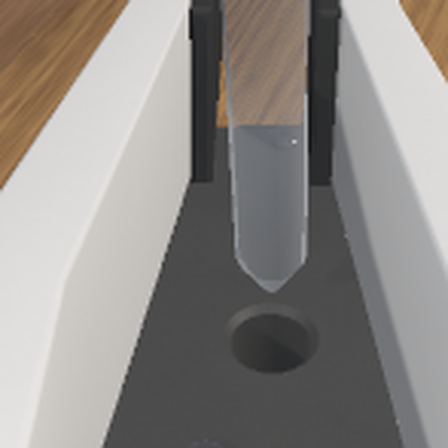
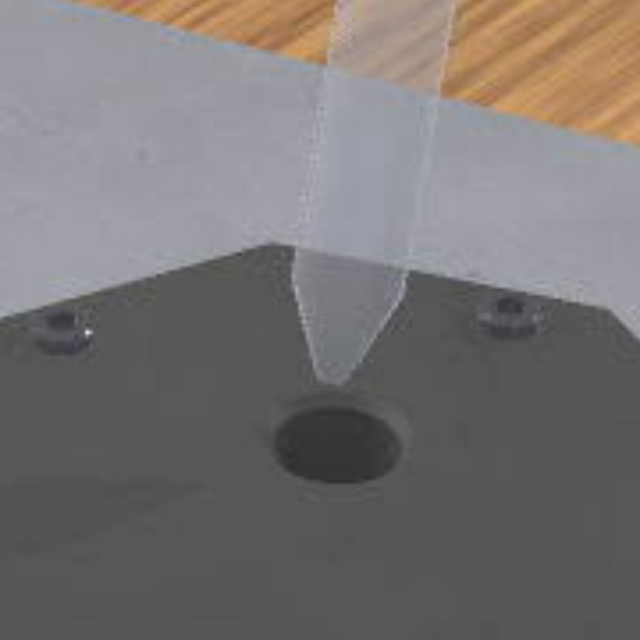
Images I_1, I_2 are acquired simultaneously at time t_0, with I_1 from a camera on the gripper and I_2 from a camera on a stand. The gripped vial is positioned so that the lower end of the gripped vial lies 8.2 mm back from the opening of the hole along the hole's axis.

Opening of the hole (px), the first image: (271, 337)
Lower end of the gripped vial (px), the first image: (271, 284)
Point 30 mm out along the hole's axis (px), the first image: (276, 177)
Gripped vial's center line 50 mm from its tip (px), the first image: (266, 60)
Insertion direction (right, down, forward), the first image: [-0.02, 0.87, 0.49]
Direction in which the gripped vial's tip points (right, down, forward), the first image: [0.02, 0.71, 0.70]
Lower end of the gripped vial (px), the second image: (331, 379)
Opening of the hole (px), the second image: (336, 436)
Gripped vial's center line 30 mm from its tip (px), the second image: (385, 65)
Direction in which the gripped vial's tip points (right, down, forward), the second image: [-0.18, 0.87, 0.45]
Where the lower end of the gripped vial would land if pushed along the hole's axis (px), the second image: (328, 451)
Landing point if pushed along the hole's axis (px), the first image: (270, 325)

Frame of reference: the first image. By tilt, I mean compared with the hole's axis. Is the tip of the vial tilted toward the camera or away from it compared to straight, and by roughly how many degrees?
Away from the camera, 15°

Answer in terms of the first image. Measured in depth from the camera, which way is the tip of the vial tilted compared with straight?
Away from the camera

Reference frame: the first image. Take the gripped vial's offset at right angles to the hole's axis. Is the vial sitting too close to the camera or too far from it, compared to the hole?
Too far

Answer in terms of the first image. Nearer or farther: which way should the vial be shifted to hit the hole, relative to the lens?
Nearer

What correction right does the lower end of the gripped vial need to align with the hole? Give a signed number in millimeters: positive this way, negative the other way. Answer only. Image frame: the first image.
0.1

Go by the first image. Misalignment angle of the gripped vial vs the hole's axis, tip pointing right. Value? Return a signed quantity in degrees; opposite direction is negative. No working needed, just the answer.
2

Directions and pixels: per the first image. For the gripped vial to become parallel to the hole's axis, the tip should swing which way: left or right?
Left
